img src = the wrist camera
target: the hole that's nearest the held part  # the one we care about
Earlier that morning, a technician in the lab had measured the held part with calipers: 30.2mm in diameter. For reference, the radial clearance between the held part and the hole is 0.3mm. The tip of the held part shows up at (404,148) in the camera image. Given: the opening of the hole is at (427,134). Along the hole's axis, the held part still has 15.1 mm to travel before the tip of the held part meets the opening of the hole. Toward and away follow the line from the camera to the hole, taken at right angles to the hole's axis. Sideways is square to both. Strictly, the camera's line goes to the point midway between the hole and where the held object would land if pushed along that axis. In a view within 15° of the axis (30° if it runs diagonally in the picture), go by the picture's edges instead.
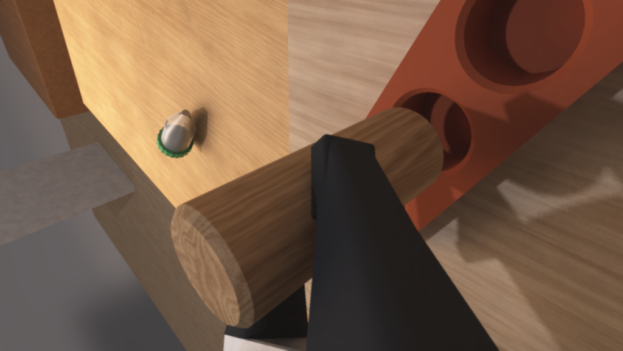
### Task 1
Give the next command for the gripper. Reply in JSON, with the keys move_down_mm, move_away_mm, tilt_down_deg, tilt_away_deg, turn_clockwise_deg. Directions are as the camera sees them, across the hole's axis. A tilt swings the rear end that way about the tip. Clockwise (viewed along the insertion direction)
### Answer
{"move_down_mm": -0.1, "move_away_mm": -0.3, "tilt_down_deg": 0, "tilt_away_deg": 0, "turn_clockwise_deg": 0}
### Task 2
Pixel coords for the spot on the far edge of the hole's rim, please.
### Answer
(398,152)
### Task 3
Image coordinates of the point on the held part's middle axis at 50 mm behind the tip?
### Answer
(302,211)
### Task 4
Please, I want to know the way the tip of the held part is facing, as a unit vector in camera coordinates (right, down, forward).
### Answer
[0.70, -0.38, 0.60]
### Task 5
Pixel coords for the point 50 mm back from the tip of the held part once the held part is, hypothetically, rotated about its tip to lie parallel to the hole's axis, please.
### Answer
(302,211)
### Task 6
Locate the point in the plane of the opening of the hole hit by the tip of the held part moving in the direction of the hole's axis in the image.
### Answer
(426,135)
